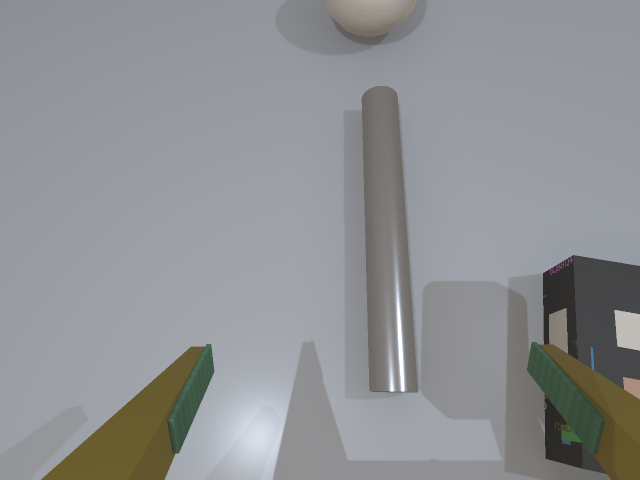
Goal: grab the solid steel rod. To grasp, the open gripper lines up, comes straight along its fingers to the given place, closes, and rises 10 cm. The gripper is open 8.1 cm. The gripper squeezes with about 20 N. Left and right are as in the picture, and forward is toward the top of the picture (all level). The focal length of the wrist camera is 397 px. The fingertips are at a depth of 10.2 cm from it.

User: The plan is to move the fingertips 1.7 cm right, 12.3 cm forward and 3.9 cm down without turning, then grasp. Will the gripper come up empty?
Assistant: Yes.

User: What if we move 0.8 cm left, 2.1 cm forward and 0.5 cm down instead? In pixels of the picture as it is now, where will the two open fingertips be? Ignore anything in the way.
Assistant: (196, 283) and (476, 280)

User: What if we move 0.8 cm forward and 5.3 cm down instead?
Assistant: (252, 350) and (461, 349)

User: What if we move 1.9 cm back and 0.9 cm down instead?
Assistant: (214, 437) and (527, 437)

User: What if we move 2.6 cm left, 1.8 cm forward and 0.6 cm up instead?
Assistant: (114, 283) and (423, 280)

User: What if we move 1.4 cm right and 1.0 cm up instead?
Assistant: (259, 353) and (609, 351)

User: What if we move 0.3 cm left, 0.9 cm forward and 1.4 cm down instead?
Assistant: (217, 331) and (489, 329)

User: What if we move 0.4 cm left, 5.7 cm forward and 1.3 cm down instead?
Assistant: (228, 188) and (467, 185)

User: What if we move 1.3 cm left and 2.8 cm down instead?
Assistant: (196, 366) and (446, 365)
